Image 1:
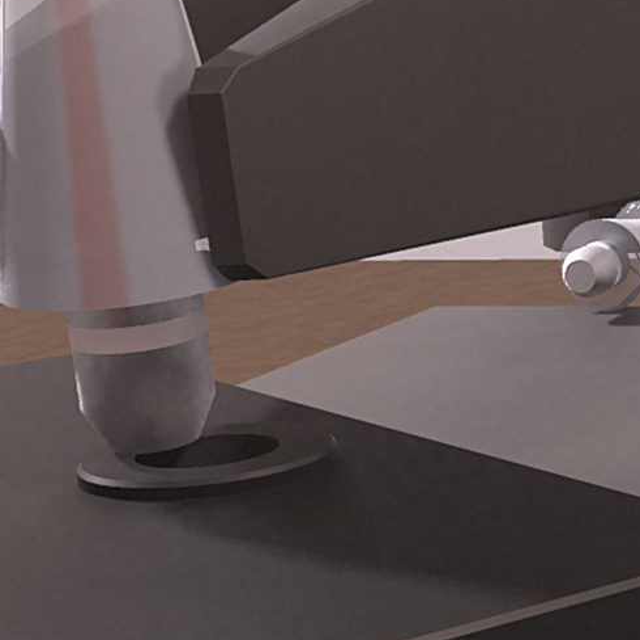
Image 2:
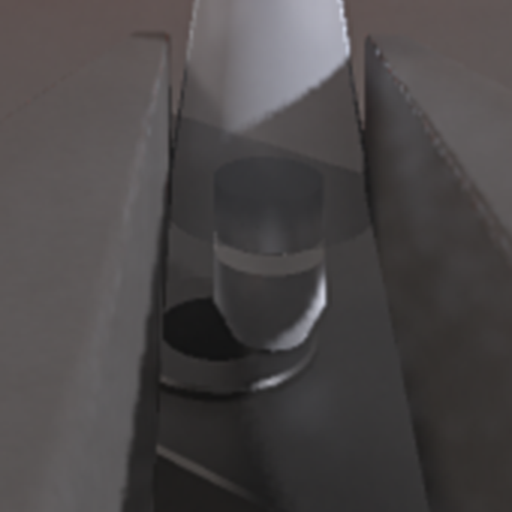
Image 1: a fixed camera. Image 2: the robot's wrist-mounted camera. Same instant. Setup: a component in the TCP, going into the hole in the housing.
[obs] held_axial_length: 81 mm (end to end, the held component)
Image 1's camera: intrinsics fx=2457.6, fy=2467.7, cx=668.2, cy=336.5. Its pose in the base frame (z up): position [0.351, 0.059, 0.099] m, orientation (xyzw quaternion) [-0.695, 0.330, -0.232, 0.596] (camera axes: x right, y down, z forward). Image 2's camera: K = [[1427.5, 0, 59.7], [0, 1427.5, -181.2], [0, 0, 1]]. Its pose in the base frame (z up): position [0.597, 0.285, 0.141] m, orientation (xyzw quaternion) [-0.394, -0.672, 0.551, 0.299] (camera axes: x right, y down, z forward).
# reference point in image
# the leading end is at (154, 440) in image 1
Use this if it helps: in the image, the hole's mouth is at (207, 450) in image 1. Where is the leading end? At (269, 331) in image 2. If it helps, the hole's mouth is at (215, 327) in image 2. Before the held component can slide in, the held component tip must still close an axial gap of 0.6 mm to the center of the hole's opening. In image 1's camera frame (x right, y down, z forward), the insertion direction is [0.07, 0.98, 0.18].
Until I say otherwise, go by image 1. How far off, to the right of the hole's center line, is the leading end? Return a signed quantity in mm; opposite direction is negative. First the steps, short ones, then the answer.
Leading end at (154, 440), hole at (207, 450)
Gap along the axis ≈ 0.6 mm
Pushed straight in, it lands at (155, 446)
Its miss has a component of 51.4 px to the left
Scale that way ≈ 12.05 px/mm
Offset = 51.4 / 12.05 = 4.3 mm
=> -4.3
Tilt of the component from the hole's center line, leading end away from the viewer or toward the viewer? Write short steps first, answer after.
If it were straight, the component would be seen about 78° from end-on
It's seen about 75° from end-on
Its tail end leans 78 - 75 = 3° toward the viewer, so its leading end points away from the viewer
=> Away
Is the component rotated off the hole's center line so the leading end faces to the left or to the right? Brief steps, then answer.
Leading end at (154, 440)
30 mm back along its center line: (103, 90)
If it were straight, that would be at (115, 87)
The difference has a component of 11.5 px to the left
At about 12.38 px/mm, that's 11.5 / 12.38 = 0.9 mm
Its tail end leans asin(0.9 / 30) = 2° that way, so its leading end points to the right
=> Right
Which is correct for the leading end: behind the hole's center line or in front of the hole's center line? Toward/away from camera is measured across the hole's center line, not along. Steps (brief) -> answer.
Image 1: leading end at (154, 440), hole at (207, 450)
Image 2: leading end at (269, 331), hole at (215, 327)
Let g be the gap along the axis, d the offset away from image 1's camera, and s the offset to the right in image 1
s ≈ -4.3 mm
In image 1 it looks 1.4 mm out along the axis: 0.98 g + 0.21 d = 1.4
In image 2 it looks -0.2 mm out along the axis: 0.85 g - 0.46 d - 0.27 s = -0.2
Solving: g = 0.6 mm, d = 4.0 mm
=> Behind
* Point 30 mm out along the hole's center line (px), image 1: (169, 92)
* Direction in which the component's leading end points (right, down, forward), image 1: [0.09, 0.97, 0.24]
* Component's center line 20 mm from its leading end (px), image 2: (268, 150)
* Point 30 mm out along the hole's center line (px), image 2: (212, 64)
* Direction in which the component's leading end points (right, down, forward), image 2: [0.03, 0.99, 0.15]
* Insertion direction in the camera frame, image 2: [0.03, 0.98, 0.22]
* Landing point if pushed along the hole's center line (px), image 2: (269, 336)
